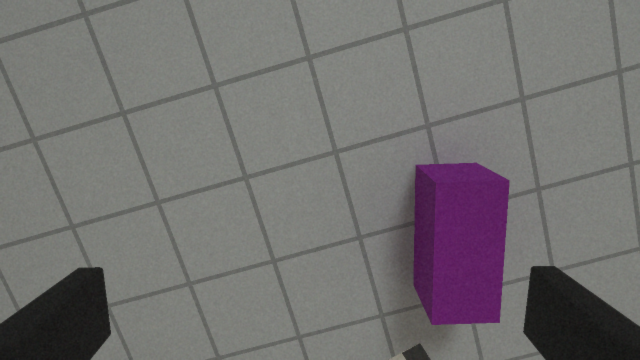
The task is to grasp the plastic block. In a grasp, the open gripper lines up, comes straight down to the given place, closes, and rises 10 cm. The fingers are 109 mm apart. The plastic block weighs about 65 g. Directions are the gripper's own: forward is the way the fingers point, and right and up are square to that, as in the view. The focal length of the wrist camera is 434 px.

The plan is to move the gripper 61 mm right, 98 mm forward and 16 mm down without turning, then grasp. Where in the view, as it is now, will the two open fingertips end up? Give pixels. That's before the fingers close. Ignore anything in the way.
(330, 229) and (553, 228)

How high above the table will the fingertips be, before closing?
8 mm

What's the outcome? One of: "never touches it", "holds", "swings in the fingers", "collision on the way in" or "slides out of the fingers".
holds
